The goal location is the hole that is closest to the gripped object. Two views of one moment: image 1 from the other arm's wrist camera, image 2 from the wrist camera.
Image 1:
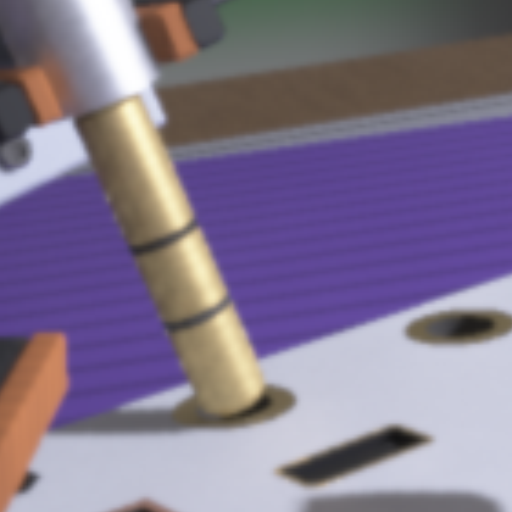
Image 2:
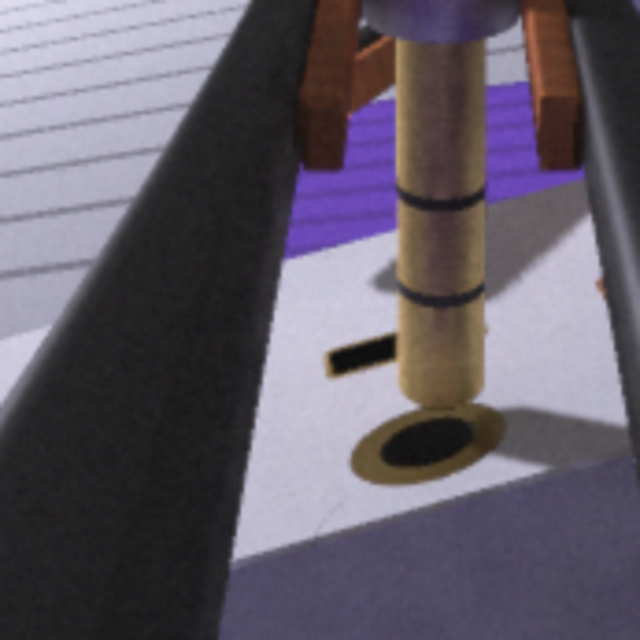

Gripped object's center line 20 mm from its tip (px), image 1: [148, 203]
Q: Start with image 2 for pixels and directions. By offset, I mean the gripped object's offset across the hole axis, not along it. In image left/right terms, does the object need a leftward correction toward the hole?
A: Yes
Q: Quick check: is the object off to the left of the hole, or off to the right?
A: It's off to the right.
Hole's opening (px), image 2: [427, 442]
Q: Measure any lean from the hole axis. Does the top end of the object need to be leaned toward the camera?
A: No
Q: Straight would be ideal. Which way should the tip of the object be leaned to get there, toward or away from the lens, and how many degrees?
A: Toward the lens, 9°
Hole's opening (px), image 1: [234, 406]
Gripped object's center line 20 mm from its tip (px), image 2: [441, 146]
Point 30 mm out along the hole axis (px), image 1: [193, 86]
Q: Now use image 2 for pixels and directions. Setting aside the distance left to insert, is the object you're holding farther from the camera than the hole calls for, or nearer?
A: Farther
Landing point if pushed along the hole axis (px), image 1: [239, 420]
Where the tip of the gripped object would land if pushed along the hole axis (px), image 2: [446, 415]
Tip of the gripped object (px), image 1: [236, 403]
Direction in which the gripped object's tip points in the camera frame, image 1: [0.37, 0.88, 0.29]
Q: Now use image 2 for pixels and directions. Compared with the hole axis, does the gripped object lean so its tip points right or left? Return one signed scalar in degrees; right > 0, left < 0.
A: -13
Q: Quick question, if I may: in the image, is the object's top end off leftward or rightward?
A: It is off 13° rightward.
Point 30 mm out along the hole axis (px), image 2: [323, 51]
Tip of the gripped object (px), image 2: [441, 394]
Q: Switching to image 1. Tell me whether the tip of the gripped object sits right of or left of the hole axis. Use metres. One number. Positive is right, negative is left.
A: 0.000
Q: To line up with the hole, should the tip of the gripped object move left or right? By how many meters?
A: 0.000 m
